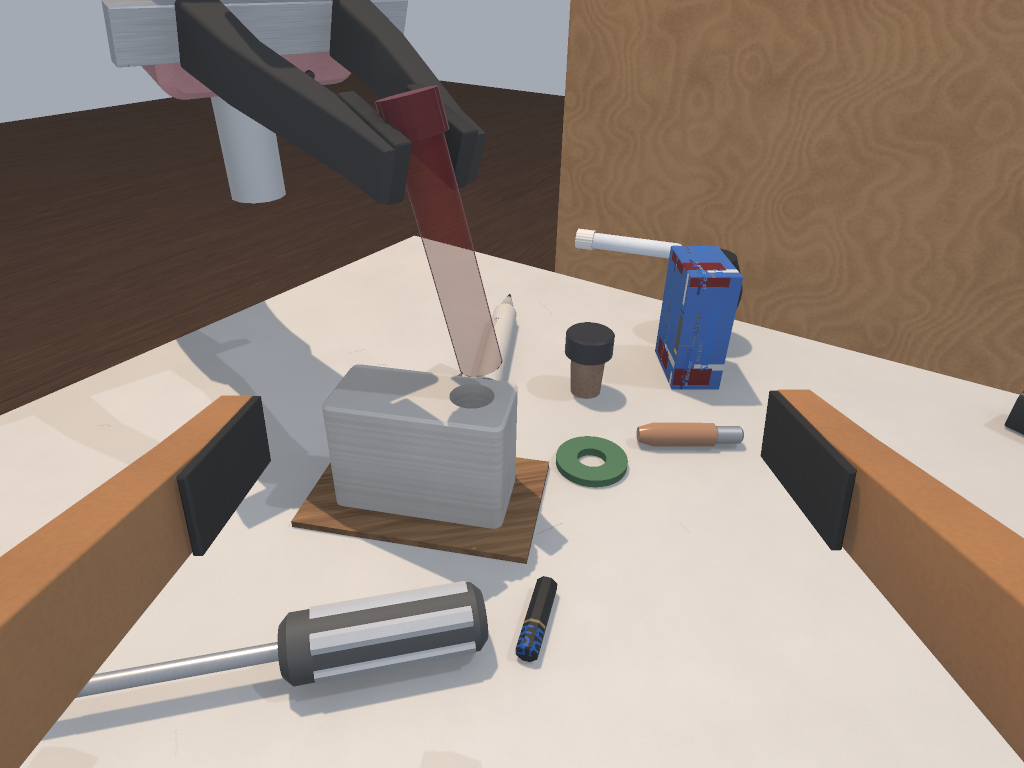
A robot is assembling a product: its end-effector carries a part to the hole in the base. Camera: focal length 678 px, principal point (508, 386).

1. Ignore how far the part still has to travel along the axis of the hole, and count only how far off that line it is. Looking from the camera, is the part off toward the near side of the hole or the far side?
Far side

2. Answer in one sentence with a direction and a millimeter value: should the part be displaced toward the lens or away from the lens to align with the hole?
It should be displaced 3.7 mm toward the lens.

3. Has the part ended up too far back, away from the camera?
Yes

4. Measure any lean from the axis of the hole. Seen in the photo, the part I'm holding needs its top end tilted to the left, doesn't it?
No

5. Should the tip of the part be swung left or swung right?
It should be swung left.

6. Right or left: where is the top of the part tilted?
left

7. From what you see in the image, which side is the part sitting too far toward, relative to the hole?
The right

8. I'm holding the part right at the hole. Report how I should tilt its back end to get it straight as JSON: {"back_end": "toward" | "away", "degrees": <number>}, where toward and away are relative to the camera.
{"back_end": "toward", "degrees": 5}

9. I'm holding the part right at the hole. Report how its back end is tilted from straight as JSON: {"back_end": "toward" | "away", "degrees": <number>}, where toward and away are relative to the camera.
{"back_end": "away", "degrees": 5}

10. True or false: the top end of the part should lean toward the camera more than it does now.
True
